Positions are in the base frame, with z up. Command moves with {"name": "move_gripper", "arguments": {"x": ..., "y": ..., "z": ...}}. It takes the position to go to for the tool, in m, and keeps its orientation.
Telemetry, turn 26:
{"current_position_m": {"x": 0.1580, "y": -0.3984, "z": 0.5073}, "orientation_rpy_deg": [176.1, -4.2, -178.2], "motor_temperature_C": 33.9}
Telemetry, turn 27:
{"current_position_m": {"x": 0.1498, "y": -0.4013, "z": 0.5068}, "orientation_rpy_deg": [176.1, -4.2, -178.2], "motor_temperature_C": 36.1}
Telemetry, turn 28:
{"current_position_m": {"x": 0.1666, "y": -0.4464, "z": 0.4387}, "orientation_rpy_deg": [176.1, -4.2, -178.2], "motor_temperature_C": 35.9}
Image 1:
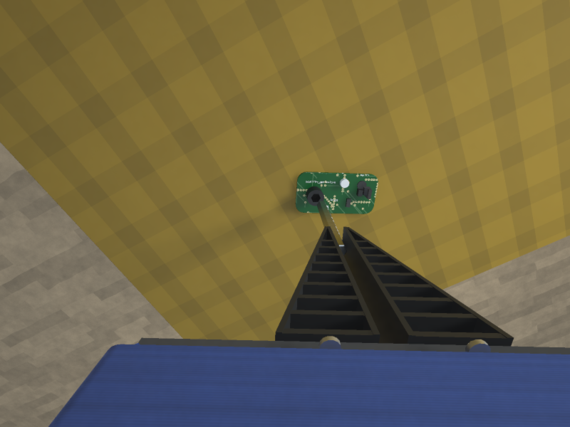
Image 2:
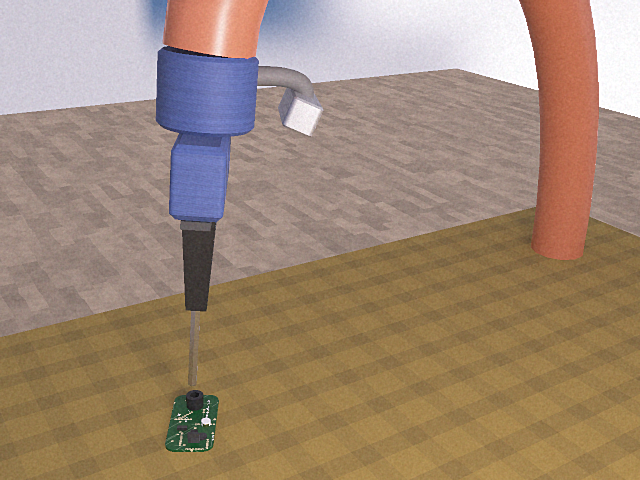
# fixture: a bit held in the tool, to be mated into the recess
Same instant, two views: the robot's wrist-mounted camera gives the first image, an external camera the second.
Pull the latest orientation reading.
[176.1, -4.2, -178.2]

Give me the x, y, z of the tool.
{"x": 0.1666, "y": -0.4464, "z": 0.4387}

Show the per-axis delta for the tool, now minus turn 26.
{"x": 0.0086, "y": -0.0480, "z": -0.0686}

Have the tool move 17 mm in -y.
{"name": "move_gripper", "arguments": {"x": 0.1666, "y": -0.4634, "z": 0.4387}}
